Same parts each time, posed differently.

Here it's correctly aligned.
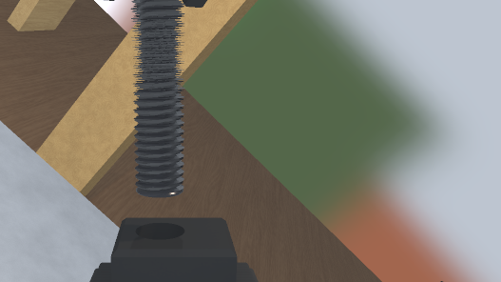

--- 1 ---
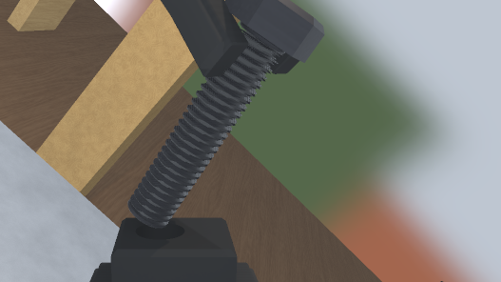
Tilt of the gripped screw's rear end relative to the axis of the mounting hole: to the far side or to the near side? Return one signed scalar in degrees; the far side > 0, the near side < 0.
-11.8

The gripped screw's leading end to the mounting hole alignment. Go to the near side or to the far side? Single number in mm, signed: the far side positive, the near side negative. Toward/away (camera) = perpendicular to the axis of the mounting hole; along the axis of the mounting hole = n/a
-6
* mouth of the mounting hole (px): [160, 230]
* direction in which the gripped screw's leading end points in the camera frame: [-0.52, 0.74, 0.43]

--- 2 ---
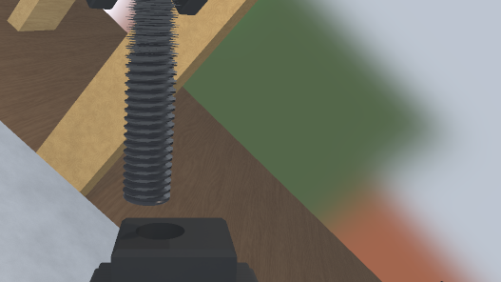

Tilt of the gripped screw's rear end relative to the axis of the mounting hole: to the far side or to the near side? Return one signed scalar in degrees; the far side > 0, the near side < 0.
-3.7

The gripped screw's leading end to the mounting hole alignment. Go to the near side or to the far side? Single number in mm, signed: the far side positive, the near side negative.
-1
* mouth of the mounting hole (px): [160, 230]
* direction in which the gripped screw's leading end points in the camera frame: [-0.06, 0.92, 0.40]

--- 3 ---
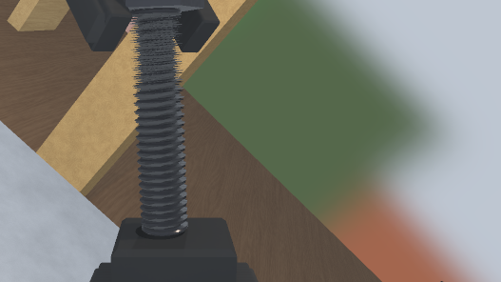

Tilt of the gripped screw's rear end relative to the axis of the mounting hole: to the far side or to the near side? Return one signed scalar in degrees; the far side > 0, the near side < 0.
-0.2

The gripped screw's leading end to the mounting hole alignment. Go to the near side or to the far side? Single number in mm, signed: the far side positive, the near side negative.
-1
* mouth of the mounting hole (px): [160, 230]
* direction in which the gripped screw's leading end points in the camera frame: [0.04, 0.94, 0.34]

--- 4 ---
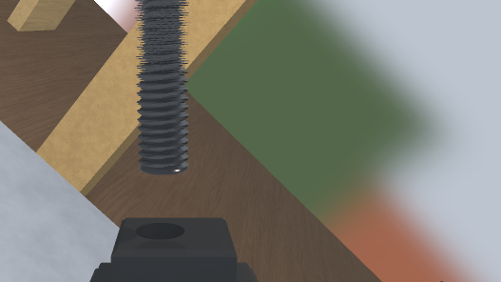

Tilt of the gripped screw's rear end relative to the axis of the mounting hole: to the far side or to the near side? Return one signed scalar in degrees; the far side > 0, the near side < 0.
-1.8

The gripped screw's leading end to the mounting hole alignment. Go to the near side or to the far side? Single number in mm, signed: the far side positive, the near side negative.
1
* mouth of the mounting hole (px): [160, 230]
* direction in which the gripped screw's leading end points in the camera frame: [0.00, 0.93, 0.37]
